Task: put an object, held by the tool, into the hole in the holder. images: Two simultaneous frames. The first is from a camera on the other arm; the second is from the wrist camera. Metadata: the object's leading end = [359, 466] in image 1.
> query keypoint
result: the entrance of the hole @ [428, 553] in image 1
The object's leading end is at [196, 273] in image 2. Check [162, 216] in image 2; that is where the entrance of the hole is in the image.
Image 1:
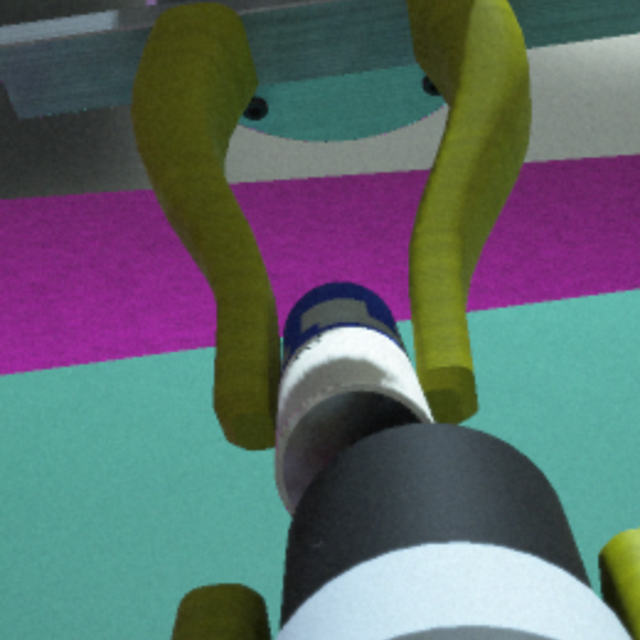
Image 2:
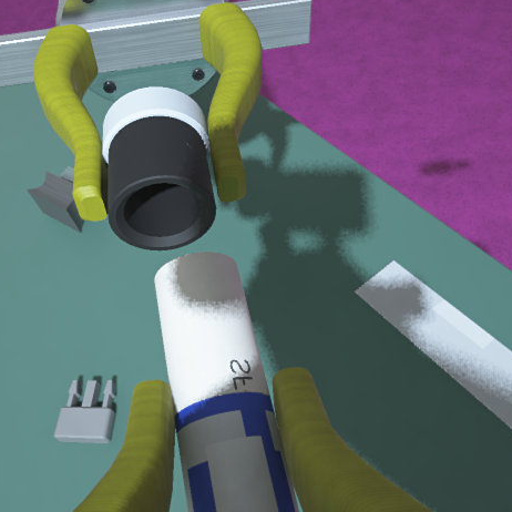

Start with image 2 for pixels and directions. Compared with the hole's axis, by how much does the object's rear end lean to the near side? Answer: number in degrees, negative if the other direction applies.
-8

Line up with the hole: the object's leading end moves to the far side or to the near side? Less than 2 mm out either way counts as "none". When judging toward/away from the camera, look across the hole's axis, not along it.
none

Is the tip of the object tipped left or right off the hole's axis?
left

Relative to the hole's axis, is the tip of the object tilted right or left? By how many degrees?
left, 3°

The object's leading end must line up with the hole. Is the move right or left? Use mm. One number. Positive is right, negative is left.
-6

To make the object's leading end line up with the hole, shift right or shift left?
left
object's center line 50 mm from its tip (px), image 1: [343, 359]
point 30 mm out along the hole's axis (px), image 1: [410, 417]
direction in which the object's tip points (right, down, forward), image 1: [0.06, 0.07, -1.00]
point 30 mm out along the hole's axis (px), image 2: [172, 323]
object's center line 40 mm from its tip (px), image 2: [235, 472]
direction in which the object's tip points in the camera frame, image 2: [-0.17, -0.78, 0.60]
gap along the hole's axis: 19 mm
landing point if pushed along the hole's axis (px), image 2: [187, 212]
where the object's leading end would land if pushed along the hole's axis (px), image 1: [362, 558]
